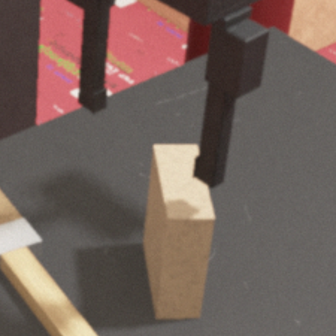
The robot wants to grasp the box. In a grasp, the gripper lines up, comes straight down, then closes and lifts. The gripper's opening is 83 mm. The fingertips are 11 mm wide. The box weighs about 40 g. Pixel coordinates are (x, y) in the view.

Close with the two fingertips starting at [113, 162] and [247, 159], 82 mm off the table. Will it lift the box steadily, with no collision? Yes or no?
No
